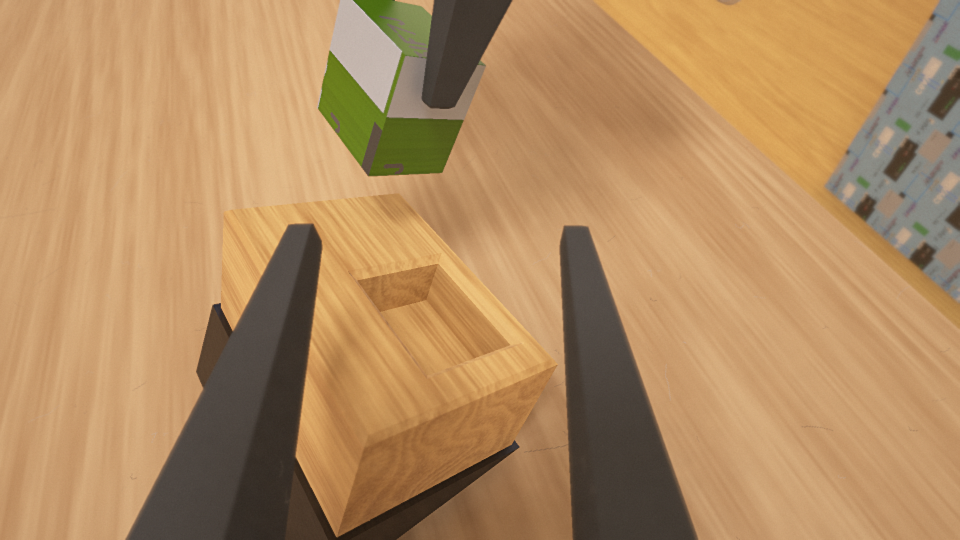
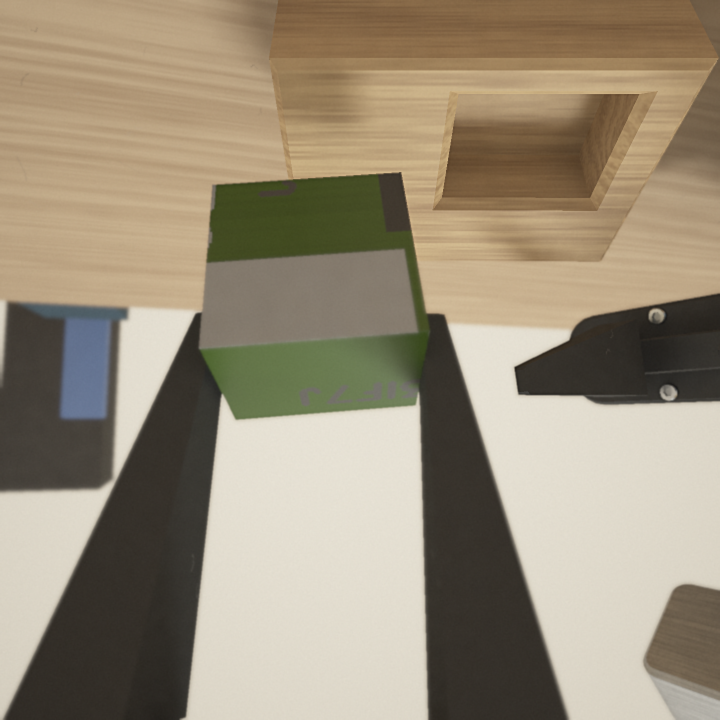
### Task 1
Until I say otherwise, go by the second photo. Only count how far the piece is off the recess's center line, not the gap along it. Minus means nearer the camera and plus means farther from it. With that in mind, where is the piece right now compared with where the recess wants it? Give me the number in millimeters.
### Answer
-10 mm
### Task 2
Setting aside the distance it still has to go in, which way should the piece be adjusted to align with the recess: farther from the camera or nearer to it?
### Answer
Farther
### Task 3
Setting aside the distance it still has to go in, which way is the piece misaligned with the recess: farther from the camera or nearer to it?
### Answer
Nearer
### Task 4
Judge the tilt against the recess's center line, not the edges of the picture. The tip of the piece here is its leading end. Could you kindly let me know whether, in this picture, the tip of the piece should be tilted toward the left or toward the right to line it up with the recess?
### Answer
The tip should be tilted toward the right.
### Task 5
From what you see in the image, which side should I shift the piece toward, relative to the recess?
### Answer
The right
